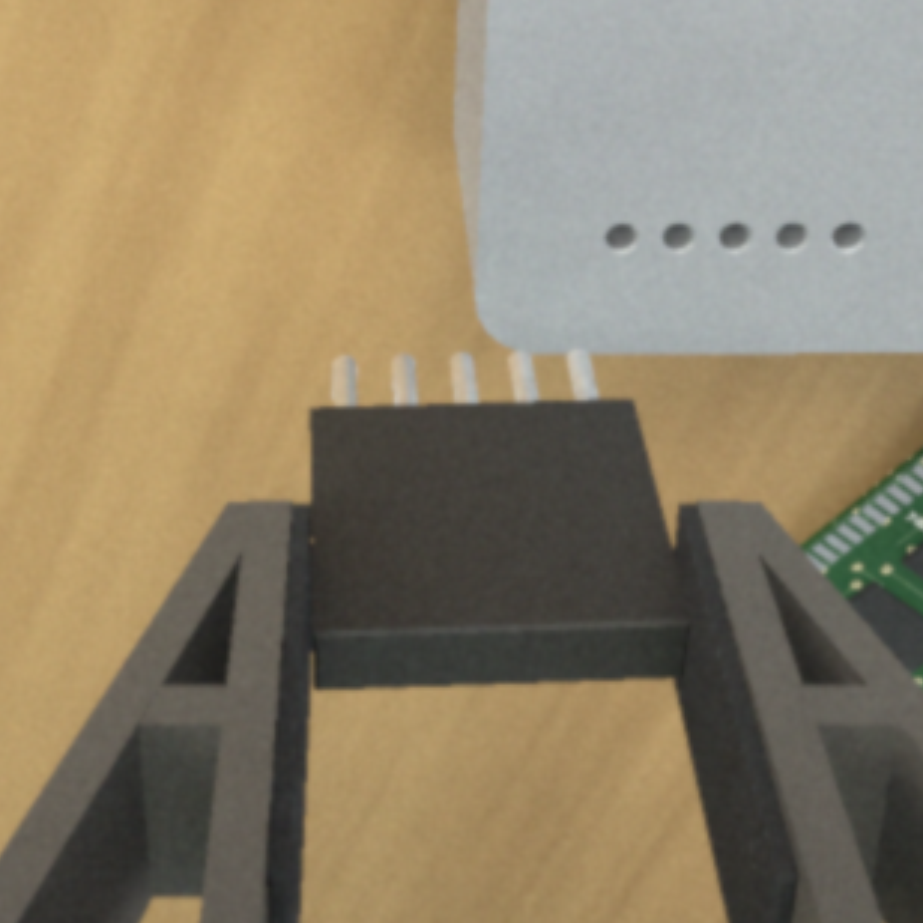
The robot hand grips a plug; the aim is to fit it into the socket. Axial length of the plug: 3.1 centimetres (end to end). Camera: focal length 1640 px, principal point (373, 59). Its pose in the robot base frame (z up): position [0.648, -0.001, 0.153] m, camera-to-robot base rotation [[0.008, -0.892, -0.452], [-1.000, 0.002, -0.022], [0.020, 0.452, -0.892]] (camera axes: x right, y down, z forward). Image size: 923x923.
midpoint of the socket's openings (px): (734, 238)
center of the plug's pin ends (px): (461, 361)
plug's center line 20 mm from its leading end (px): (484, 535)
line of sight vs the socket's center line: 35.5°
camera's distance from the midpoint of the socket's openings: 15.0 cm
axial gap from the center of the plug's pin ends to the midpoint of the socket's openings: 7 mm
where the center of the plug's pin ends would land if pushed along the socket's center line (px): (455, 310)

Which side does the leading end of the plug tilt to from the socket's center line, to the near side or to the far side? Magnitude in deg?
3.7° to the near side

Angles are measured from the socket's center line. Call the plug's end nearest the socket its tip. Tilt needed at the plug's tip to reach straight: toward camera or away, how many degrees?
Away, 3.7°

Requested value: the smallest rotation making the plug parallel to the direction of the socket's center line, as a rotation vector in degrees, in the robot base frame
[-1, 3, 0]

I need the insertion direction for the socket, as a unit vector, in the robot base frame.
[0.00, 0.00, -1.00]

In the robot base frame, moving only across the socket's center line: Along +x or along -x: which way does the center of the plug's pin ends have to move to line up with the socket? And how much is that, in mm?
8 mm +x

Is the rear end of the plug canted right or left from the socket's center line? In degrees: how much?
0.4° right

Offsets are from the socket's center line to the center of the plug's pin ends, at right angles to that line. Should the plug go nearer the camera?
Yes

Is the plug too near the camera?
No
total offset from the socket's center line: 26 mm
